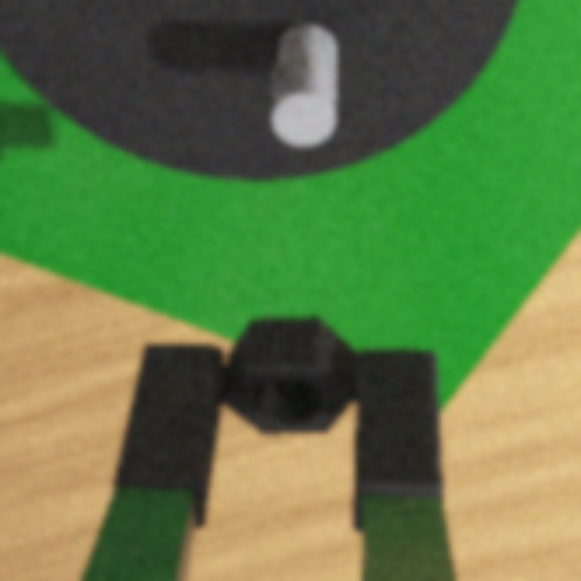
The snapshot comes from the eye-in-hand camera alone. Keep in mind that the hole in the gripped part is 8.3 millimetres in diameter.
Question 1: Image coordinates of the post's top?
(302, 120)
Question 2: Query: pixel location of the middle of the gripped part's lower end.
(291, 350)
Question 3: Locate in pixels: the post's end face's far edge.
(301, 146)
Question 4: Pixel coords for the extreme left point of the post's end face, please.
(271, 118)
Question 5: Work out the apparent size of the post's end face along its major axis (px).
63 px
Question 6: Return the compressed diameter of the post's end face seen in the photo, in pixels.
52 px
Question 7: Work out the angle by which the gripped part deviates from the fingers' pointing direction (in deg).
12°
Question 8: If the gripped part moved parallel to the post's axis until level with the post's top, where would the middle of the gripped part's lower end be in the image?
(299, 211)
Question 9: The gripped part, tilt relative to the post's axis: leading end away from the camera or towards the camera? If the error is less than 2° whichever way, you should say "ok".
Towards
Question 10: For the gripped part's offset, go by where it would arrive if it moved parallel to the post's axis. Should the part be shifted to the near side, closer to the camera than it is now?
Yes
